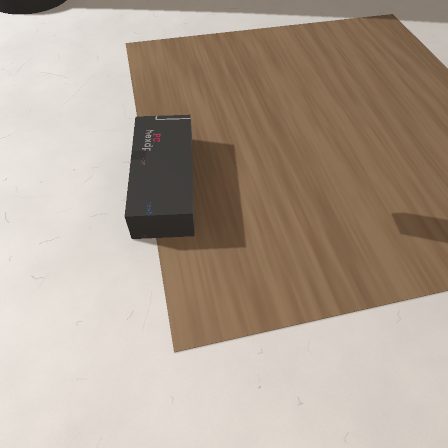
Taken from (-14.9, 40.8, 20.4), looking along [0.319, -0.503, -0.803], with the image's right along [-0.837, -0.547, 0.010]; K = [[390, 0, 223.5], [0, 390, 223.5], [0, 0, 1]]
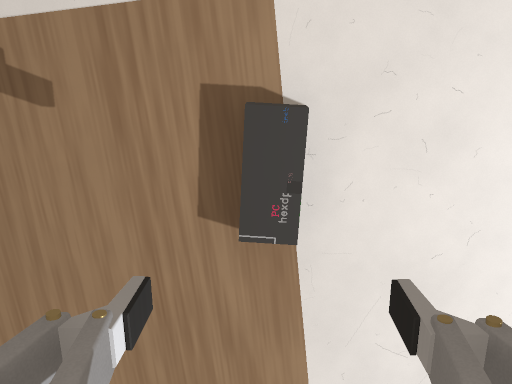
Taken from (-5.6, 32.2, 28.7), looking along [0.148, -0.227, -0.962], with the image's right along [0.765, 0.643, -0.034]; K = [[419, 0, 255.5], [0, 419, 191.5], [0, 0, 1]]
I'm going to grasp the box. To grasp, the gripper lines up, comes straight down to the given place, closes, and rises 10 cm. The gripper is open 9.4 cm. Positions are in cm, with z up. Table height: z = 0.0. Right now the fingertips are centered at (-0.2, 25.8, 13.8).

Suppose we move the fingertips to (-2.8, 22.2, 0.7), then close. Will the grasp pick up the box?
No
